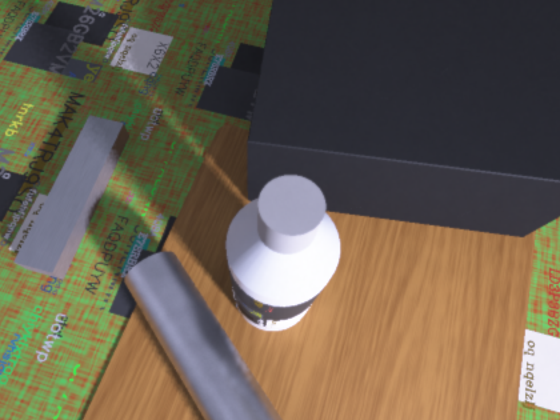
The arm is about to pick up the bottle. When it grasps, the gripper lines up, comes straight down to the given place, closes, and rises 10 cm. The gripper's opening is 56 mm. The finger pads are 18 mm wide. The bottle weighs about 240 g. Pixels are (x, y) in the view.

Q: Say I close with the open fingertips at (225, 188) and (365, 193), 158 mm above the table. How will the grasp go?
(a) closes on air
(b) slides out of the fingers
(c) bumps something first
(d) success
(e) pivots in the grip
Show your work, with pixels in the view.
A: Way in: clear.
Between the pads: nothing. They close 7 mm short of it.
Answer: a
